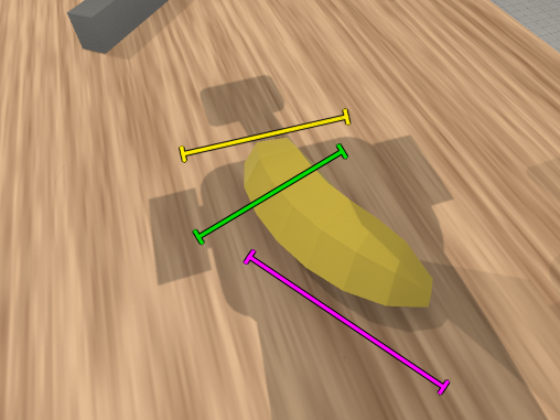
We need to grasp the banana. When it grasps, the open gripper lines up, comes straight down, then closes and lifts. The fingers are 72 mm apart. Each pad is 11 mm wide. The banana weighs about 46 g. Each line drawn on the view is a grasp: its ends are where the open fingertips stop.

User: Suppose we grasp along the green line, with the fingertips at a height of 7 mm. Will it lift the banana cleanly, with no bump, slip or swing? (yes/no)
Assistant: yes
